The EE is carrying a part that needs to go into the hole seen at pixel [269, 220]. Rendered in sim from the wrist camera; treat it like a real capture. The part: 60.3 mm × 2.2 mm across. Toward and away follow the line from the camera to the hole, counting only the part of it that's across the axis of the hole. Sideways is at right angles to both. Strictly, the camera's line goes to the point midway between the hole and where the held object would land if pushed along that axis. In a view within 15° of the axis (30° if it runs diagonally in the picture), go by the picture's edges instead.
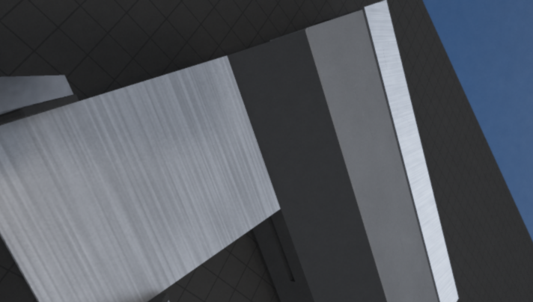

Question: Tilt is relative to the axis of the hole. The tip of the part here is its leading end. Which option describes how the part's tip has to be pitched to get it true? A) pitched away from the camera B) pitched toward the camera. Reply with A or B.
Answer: A
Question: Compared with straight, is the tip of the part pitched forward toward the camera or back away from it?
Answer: The tip is pitched forward toward the camera.
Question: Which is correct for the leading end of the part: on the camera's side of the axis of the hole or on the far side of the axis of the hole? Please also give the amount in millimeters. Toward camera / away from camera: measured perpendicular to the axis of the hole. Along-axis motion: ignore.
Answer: 22.9 mm to the camera's side
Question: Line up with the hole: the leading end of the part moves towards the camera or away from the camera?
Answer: Away
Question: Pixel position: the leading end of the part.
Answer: x=253, y=136
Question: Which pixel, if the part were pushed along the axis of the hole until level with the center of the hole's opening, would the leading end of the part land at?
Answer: x=256, y=134
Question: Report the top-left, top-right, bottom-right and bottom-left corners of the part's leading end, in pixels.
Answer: x=224, y=57, x=227, y=56, x=280, y=207, x=276, y=207
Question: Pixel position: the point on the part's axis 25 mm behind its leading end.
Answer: x=201, y=162
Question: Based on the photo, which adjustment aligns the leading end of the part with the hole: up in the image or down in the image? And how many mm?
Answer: 31.0 mm down
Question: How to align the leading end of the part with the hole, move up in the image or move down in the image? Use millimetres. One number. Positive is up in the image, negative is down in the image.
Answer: -31.0
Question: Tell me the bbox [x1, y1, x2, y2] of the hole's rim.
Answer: [241, 152, 295, 281]
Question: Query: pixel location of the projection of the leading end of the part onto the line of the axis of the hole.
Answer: x=266, y=222
